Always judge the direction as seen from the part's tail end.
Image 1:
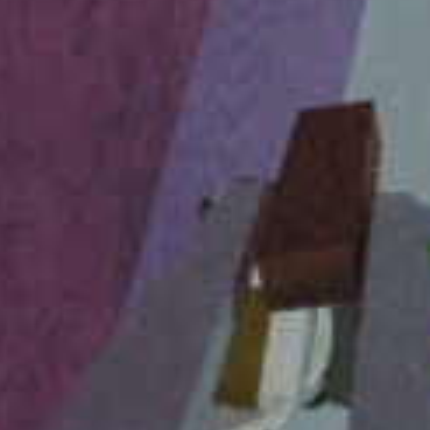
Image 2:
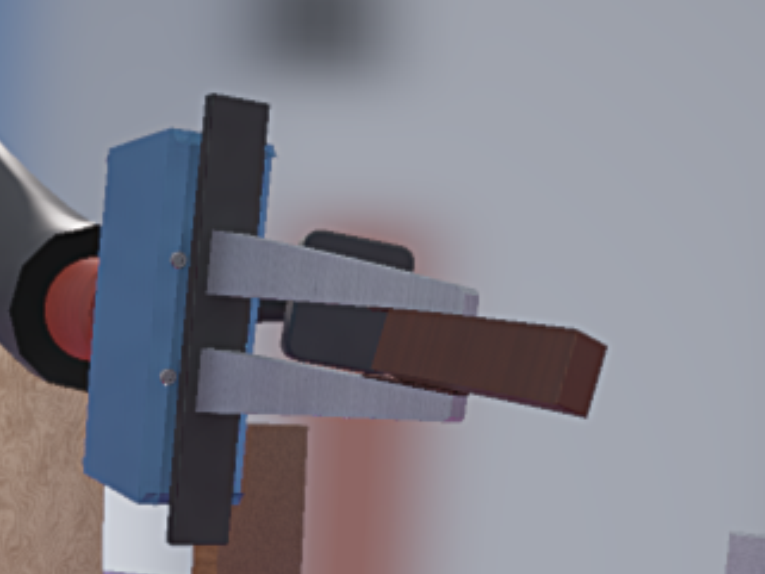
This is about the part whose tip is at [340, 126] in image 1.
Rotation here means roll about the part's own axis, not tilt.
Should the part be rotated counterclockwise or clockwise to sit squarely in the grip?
Clockwise
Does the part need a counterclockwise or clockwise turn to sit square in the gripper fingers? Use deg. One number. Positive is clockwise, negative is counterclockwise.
13
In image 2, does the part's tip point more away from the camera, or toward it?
Toward
